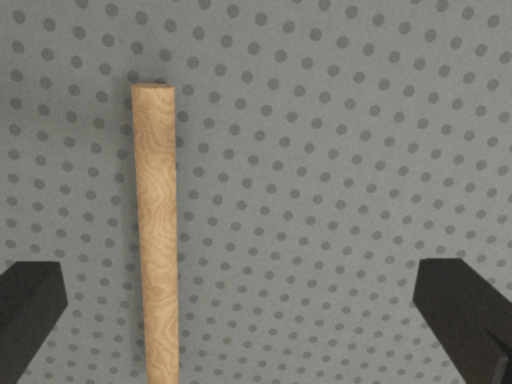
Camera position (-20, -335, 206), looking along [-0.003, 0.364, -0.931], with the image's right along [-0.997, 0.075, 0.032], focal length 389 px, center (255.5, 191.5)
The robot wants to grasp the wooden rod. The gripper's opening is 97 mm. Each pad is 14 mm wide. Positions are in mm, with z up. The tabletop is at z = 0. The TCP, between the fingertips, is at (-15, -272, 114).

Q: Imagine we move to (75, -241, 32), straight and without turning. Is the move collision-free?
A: Yes.
